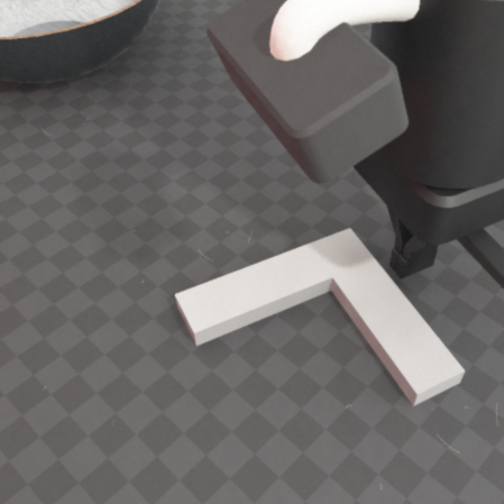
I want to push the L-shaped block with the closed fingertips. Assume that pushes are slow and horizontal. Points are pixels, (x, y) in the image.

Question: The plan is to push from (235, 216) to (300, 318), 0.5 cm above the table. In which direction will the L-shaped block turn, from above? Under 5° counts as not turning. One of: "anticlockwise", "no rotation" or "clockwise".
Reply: anticlockwise
